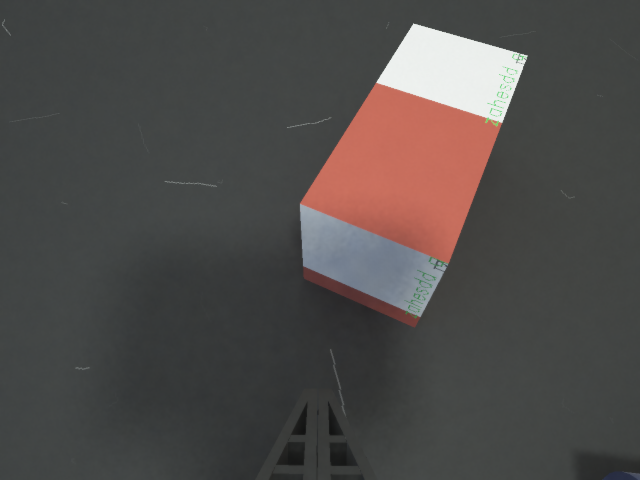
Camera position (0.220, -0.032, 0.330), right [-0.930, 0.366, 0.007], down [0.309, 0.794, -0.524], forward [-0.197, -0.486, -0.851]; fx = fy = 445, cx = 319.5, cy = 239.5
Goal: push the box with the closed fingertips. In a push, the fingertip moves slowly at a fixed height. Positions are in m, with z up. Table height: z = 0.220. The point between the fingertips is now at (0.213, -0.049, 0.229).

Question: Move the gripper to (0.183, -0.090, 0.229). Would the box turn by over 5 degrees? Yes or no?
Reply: Yes
